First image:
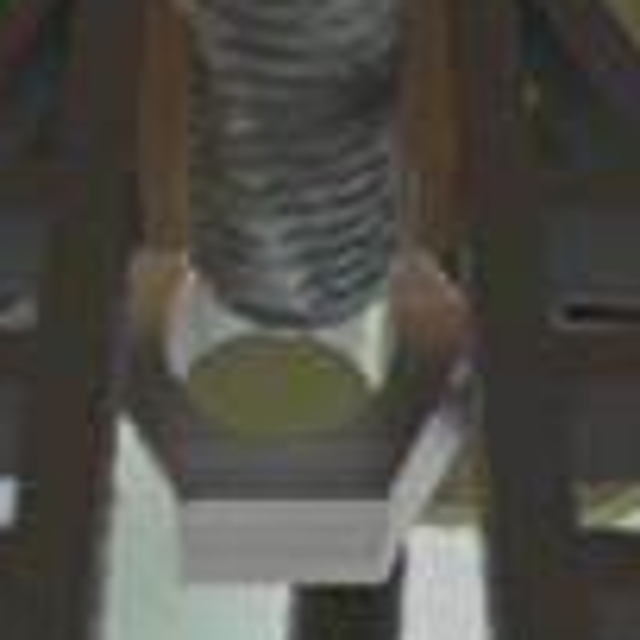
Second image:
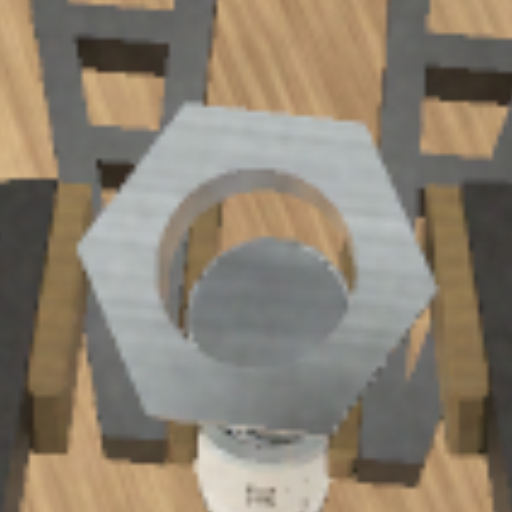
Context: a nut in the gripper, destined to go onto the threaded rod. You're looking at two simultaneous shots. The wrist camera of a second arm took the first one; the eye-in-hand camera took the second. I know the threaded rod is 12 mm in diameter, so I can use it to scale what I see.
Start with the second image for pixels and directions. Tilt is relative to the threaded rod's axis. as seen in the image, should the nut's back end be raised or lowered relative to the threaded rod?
it should be raised.
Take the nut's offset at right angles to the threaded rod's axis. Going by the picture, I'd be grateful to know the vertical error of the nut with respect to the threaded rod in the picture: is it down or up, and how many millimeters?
Up, 1.4 mm
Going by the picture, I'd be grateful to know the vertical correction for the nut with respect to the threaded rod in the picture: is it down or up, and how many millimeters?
Down, 1.4 mm
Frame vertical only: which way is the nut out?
Toward the top
